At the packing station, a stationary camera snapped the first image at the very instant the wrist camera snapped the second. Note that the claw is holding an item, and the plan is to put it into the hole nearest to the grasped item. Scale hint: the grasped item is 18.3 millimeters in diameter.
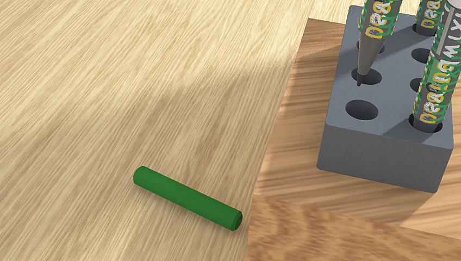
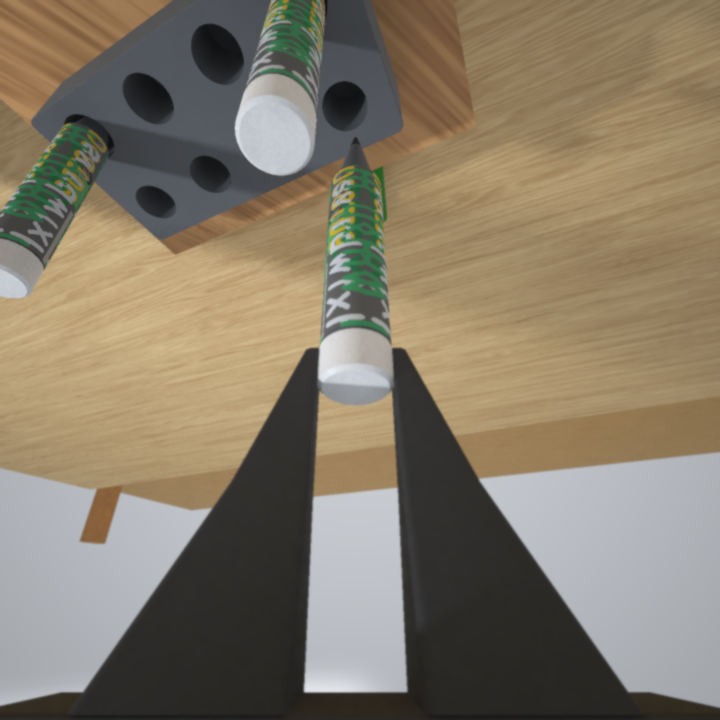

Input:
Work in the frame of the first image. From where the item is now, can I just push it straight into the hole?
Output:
Not yet. Tilt the item's rear end 3° to the left, pivoting on its leading end. Shift the item 5.0 mm to the right and 2.7 mm away from the viewer. Then push it straight in.
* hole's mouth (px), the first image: x=361, y=109
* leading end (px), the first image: x=358, y=85
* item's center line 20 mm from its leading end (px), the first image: x=367, y=56
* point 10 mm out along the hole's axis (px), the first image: x=365, y=96
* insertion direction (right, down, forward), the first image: [-0.06, 0.77, 0.63]
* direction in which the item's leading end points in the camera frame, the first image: [-0.10, 0.75, 0.65]
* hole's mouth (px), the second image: x=344, y=107
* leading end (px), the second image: x=355, y=139
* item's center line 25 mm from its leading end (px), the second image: x=355, y=172
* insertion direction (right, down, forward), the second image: [-0.01, -0.85, 0.52]
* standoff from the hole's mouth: 18.1 mm
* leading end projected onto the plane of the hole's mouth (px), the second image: x=355, y=116
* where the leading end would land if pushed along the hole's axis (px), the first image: x=352, y=110
